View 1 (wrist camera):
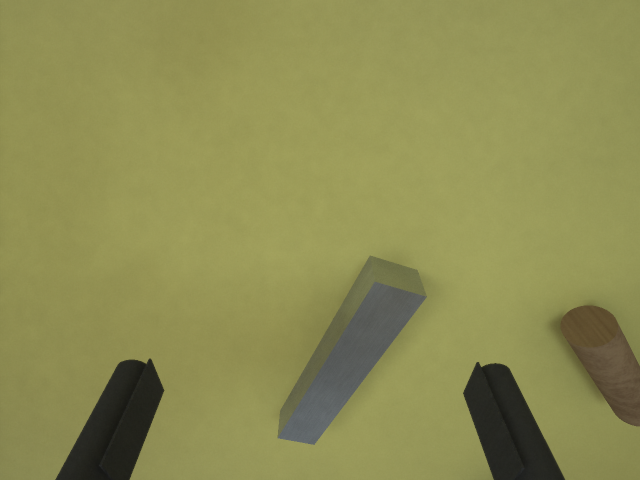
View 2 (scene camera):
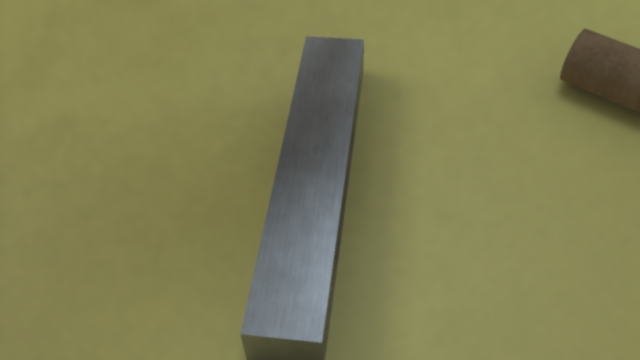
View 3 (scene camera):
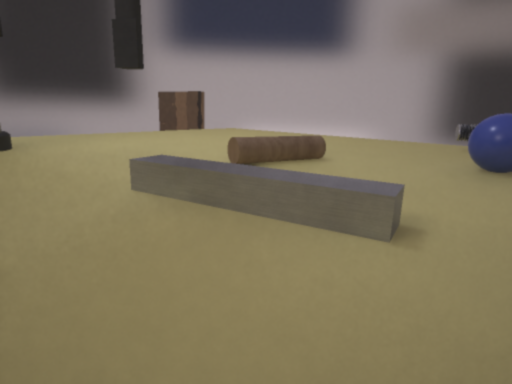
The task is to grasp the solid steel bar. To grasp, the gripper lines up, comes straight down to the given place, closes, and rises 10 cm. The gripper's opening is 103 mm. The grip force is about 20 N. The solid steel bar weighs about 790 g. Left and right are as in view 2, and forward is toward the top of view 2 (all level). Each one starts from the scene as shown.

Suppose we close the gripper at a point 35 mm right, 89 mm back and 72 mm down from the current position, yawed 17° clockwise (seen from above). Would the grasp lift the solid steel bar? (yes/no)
yes

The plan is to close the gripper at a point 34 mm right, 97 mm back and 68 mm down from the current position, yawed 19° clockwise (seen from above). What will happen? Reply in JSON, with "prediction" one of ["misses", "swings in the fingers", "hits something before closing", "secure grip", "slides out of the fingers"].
{"prediction": "secure grip"}

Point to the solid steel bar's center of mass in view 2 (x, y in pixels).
[313, 177]
